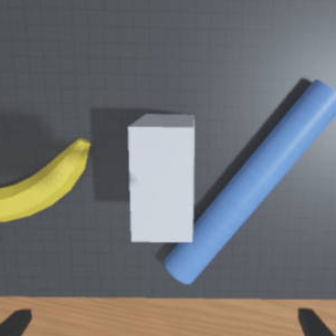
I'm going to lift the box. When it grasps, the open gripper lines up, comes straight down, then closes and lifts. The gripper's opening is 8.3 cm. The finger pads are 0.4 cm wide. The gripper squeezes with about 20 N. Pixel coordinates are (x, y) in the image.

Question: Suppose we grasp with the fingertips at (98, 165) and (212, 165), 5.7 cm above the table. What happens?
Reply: It's held firmly, and lifts cleanly.
